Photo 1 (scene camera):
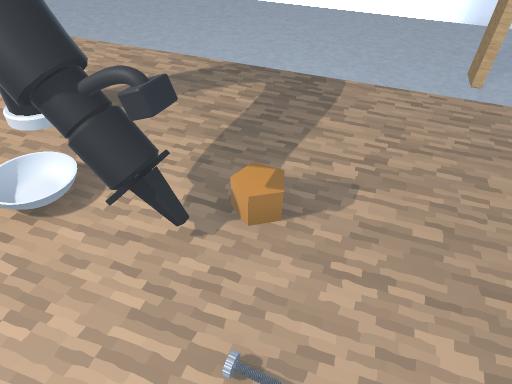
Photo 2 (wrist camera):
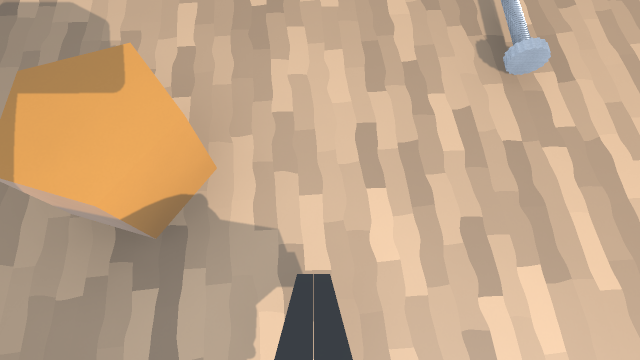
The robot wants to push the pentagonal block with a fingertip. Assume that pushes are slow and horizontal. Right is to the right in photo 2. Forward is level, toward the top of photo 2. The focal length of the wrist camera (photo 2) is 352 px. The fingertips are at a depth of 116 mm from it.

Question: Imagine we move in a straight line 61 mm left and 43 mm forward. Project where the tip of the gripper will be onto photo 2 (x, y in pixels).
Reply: (151, 169)

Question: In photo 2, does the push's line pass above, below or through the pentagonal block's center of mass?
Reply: Through it

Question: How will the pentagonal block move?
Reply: It slides along with almost no turn.

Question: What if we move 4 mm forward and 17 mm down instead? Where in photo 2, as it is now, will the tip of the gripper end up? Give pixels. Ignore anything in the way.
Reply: (313, 281)

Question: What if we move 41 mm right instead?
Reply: (438, 288)

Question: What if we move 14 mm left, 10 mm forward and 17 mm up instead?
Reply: (265, 248)

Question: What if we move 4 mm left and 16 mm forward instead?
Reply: (301, 240)

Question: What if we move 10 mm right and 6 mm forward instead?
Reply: (343, 269)
